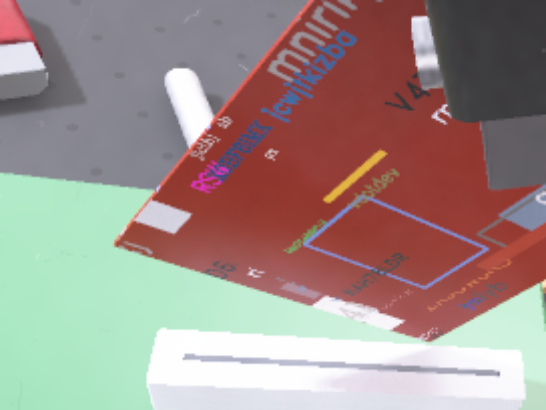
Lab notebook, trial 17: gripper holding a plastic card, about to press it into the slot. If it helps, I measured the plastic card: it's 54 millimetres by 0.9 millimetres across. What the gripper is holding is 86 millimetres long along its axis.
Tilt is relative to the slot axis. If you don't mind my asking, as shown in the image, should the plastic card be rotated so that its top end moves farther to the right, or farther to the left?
Its top end should move 27° farther to the left.

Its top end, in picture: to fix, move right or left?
left

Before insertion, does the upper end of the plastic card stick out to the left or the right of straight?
right

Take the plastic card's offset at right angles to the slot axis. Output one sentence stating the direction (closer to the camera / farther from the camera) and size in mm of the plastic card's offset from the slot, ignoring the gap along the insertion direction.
The plastic card is 4.1 mm farther from the camera.

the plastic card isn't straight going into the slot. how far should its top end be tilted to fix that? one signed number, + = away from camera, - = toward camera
+10°

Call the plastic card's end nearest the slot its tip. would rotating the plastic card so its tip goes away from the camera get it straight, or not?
no

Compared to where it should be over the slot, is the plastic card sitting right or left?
left

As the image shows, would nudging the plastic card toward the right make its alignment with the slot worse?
No
